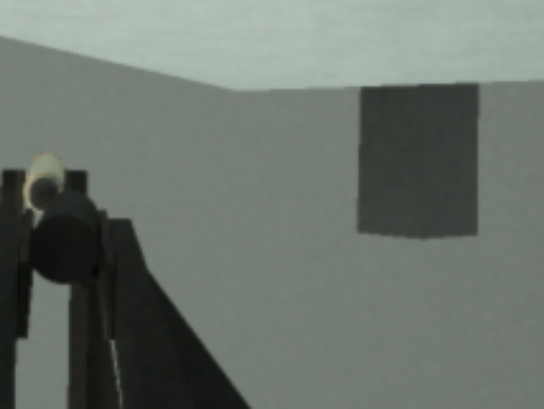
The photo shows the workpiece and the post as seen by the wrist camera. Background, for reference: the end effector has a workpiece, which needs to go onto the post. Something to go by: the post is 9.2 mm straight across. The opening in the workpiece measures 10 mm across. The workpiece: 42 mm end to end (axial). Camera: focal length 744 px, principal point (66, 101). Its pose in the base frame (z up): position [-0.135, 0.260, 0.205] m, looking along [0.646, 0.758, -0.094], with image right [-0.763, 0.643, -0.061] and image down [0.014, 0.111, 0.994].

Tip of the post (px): (42, 201)
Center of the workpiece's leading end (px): (71, 217)
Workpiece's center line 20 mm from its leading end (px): (68, 230)
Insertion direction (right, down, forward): [-0.01, 0.00, 1.00]
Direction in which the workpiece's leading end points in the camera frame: [0.05, 0.00, 1.00]
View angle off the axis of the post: 8 deg
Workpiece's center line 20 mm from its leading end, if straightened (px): (72, 230)
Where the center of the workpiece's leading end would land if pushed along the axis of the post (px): (70, 207)

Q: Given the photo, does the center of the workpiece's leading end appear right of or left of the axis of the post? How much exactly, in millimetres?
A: Right, 7.9 mm

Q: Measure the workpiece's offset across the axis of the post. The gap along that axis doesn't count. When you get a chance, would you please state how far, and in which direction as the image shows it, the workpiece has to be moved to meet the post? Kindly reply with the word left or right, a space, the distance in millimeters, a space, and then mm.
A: left 7.9 mm

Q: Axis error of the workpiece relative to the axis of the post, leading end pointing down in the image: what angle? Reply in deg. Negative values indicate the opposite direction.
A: 0

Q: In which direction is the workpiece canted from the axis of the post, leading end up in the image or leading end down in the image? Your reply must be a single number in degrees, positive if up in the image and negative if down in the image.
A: 0

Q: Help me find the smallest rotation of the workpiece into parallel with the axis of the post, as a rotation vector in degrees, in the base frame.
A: [0, 0, -3]

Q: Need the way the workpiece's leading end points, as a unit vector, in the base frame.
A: [0.61, 0.79, -0.09]

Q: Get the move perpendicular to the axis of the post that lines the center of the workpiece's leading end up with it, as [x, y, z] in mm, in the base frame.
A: [6.0, -5.3, -1.1]
